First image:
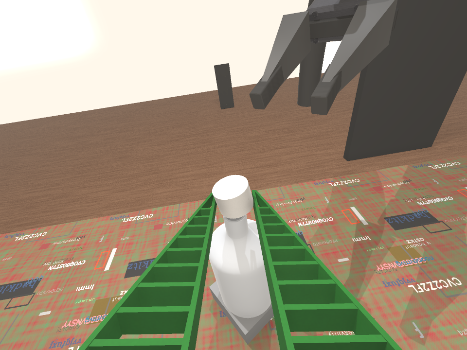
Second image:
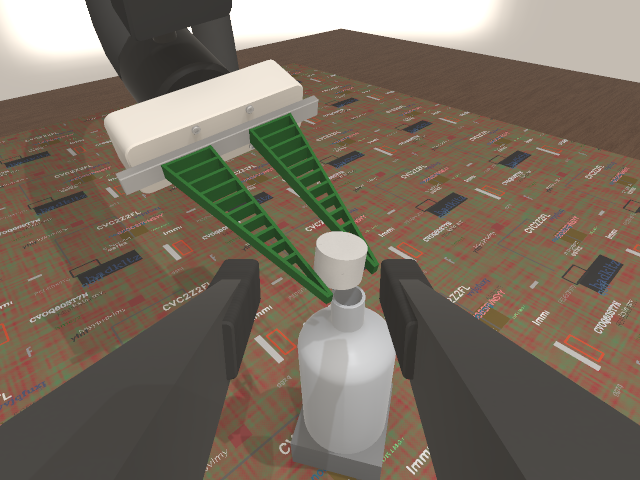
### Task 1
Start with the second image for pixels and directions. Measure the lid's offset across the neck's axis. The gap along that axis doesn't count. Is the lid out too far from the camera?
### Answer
Yes
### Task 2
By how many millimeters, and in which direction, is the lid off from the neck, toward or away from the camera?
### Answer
1.7 mm away from the camera
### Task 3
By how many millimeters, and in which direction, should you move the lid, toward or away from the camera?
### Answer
1.7 mm toward the camera
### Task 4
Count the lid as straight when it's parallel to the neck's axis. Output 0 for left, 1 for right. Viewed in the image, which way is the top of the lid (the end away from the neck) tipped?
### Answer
1
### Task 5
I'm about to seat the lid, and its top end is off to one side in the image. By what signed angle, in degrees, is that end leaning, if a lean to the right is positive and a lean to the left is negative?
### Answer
6°
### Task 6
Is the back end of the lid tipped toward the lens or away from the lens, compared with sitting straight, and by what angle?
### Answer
Away from the lens, 5°
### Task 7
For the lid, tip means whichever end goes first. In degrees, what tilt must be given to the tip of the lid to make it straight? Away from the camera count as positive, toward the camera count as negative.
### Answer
+5°
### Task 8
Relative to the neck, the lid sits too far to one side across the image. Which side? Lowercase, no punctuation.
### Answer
left
